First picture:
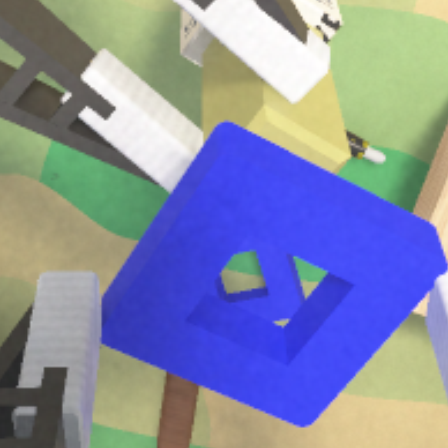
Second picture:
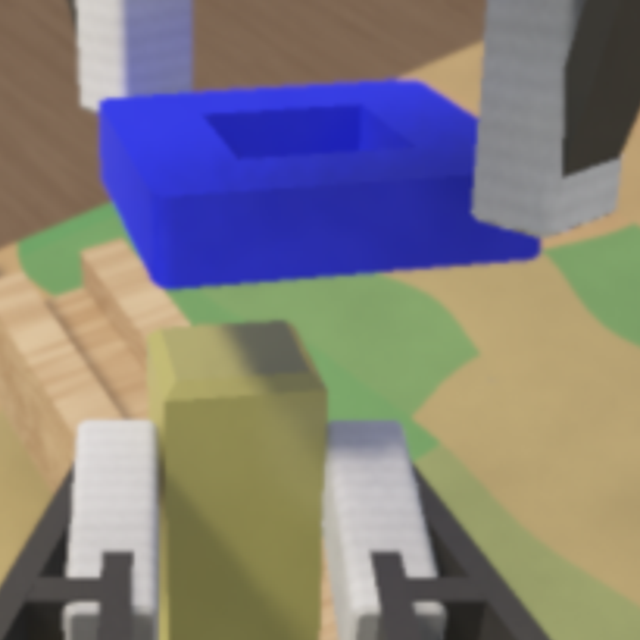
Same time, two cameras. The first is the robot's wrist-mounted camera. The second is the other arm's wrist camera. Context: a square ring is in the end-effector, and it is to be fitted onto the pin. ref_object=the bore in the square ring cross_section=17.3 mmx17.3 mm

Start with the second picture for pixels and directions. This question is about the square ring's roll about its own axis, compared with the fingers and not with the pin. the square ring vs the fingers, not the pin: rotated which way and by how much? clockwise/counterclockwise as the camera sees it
clockwise, 30.7°

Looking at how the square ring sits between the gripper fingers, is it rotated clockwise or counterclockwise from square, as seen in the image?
Clockwise

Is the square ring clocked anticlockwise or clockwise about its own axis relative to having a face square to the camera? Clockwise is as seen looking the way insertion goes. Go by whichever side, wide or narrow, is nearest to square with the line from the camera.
Anticlockwise

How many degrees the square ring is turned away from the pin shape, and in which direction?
3.5° counterclockwise

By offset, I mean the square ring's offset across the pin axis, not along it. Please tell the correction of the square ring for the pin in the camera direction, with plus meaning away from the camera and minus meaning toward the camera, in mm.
-3.4 mm

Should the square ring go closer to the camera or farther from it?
Closer

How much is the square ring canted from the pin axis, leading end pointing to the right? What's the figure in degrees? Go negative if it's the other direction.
-0.1
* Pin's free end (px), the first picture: (277, 174)
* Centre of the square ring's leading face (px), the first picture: (265, 265)
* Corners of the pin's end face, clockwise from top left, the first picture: (267, 121), (339, 163), (287, 224), (216, 185)
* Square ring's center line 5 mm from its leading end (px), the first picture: (267, 286)
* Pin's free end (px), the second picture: (232, 348)
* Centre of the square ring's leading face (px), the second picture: (301, 214)
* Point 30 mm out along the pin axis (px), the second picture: (233, 59)
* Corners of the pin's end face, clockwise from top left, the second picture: (160, 327), (284, 319), (310, 371), (176, 380)
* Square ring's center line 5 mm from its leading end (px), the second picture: (302, 166)
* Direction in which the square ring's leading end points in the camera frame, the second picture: [0.02, 0.92, 0.40]
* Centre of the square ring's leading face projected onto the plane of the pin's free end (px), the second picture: (299, 336)
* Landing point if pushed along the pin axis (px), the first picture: (260, 214)
